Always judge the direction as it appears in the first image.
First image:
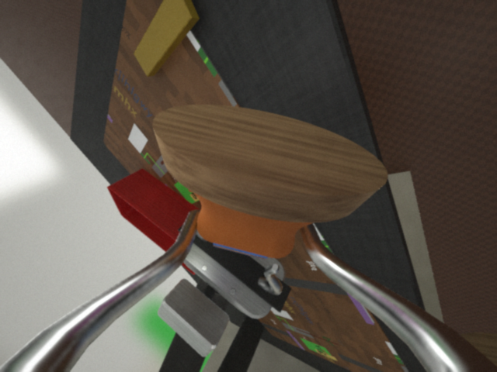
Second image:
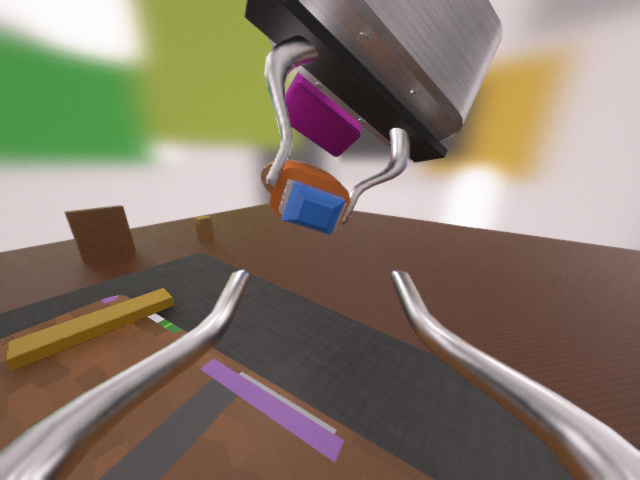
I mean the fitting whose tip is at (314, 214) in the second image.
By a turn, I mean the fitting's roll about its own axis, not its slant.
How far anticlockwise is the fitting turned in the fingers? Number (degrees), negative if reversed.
-12
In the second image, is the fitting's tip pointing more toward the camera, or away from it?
toward
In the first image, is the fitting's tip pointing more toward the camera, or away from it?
away
